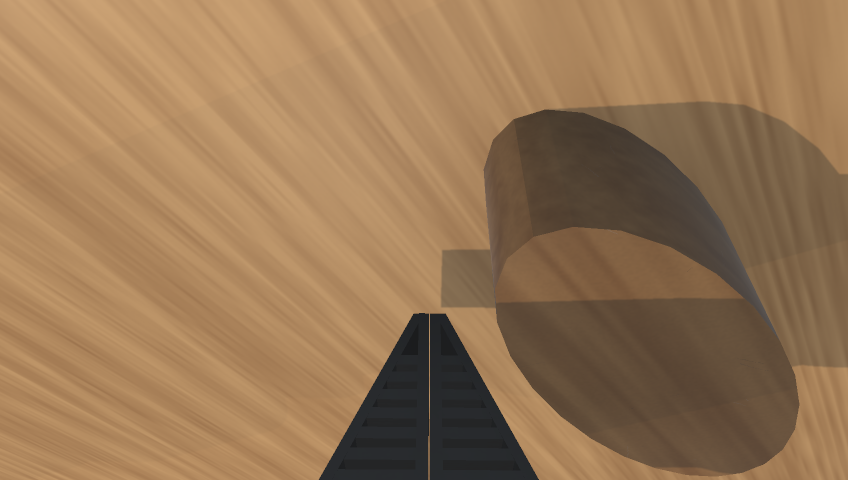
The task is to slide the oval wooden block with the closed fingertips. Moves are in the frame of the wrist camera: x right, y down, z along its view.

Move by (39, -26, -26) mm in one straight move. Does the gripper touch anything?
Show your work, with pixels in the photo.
Path of the gripper's tip: (429, 335) to (648, 211)
Height above the table: 15 mm to 15 mm
After 9 mm, a finger hits the oval wooden block at (512, 354).
Answer: Yes

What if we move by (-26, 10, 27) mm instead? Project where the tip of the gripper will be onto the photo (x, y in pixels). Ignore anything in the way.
(330, 356)

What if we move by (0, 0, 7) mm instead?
(429, 330)
